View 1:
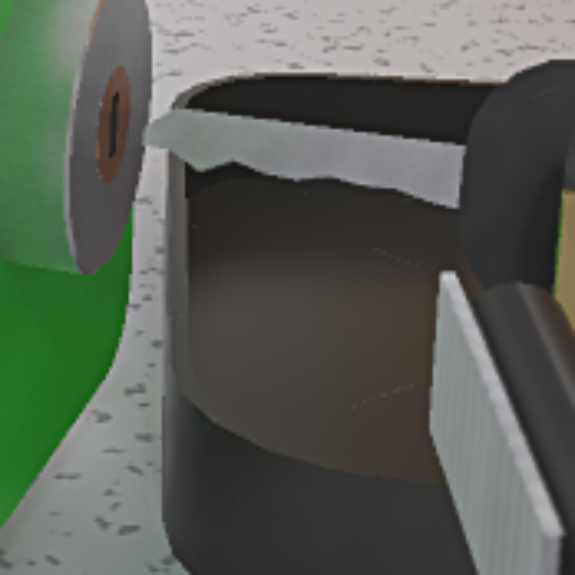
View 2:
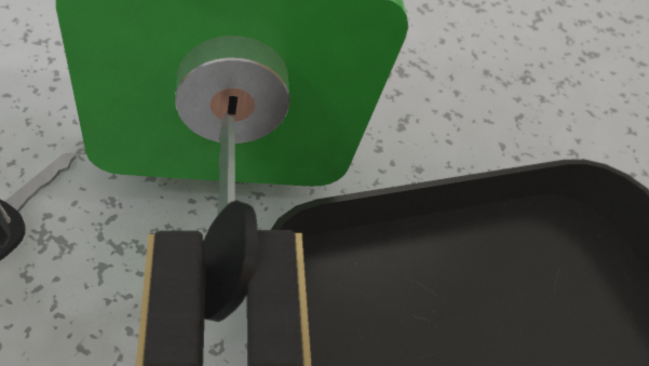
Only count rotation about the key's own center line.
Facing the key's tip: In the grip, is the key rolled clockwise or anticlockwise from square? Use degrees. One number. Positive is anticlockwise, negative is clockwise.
+27.3
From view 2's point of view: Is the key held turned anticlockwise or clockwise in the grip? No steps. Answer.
Clockwise
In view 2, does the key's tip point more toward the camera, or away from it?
Away
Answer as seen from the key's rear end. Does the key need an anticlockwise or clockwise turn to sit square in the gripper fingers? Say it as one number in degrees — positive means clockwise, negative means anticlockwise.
-27.3
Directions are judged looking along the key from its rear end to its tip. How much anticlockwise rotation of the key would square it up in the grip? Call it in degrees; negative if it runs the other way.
+27.3
